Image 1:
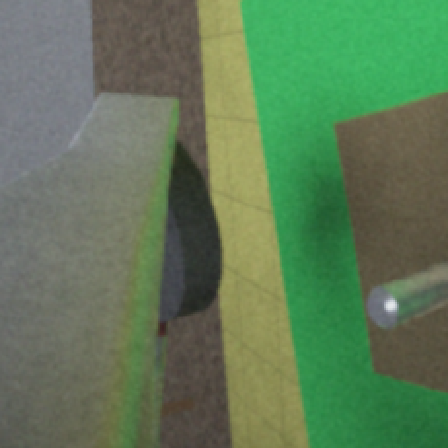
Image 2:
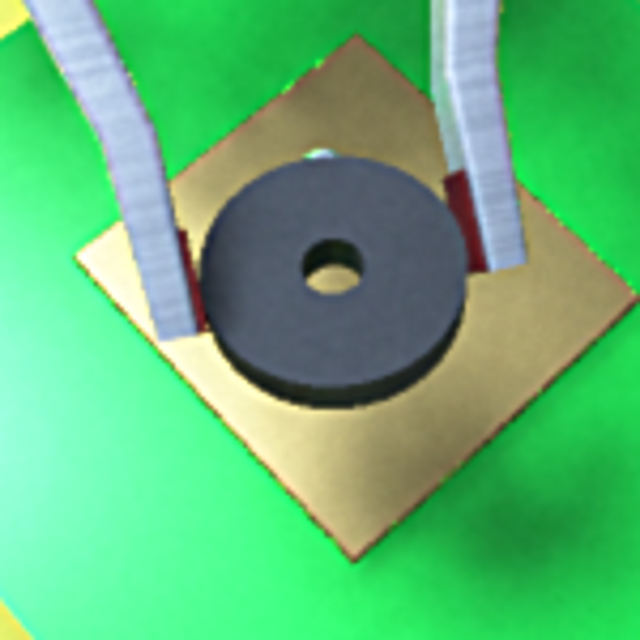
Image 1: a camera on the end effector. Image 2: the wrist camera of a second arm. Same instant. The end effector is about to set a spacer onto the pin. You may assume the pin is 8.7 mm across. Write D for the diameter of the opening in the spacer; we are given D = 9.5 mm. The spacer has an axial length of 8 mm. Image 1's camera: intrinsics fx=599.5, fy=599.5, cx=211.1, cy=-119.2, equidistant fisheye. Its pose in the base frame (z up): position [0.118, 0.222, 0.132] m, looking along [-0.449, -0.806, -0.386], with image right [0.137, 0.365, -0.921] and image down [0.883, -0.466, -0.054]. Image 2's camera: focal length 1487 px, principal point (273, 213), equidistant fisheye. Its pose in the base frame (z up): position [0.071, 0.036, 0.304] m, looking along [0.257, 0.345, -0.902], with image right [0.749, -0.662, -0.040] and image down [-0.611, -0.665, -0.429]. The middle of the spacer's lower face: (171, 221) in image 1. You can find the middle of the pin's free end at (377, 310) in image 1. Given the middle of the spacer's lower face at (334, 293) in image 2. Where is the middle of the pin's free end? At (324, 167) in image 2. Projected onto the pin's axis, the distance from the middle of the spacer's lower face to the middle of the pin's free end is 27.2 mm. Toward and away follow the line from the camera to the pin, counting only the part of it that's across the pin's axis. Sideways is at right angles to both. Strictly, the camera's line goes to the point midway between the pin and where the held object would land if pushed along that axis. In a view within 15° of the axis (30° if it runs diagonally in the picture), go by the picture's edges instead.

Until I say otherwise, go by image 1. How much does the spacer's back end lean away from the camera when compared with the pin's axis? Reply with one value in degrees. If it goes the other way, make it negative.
-6
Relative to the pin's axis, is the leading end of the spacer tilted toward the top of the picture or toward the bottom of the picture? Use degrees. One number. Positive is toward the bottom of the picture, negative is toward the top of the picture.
-5
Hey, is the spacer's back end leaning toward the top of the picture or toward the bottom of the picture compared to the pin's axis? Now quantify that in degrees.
down, 5 degrees
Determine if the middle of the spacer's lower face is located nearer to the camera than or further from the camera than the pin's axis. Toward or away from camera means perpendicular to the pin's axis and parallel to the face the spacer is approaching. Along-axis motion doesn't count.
further
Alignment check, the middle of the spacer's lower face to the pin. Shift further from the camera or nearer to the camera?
nearer
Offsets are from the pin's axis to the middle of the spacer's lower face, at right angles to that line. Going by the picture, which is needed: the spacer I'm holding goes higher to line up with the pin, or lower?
lower
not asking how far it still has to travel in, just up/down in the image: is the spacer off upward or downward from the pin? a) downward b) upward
b
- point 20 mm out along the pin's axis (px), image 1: (281, 342)
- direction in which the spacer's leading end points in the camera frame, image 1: [0.85, 0.05, 0.52]
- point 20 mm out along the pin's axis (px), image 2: (323, 112)
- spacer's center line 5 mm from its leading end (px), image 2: (333, 276)
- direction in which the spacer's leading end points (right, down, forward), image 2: [0.07, 0.55, 0.83]
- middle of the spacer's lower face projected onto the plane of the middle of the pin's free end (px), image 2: (334, 354)
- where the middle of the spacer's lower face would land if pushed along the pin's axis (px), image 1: (288, 201)
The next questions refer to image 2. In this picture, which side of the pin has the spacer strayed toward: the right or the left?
It has strayed toward the right.
